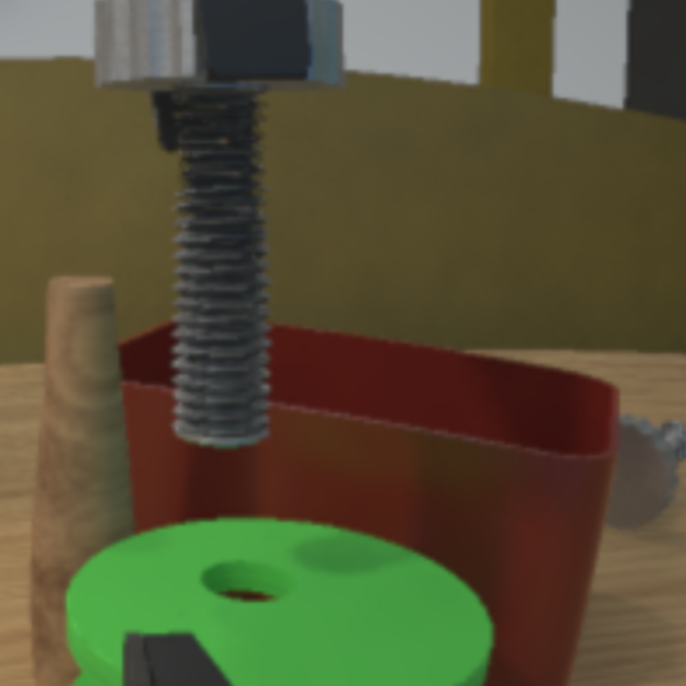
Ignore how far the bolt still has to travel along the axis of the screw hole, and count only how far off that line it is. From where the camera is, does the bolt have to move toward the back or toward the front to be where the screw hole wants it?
back
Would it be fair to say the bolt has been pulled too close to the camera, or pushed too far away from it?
pulled
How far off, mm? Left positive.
7.5 mm
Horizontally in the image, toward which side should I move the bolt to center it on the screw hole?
The right.
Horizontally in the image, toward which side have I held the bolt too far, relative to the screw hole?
The left.
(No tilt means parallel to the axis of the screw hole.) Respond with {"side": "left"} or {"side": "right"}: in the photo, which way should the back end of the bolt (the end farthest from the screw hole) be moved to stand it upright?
{"side": "right"}
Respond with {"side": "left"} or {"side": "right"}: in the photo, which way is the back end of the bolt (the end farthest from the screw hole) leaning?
{"side": "left"}
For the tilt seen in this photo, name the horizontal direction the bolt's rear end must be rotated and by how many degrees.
Right, 2°
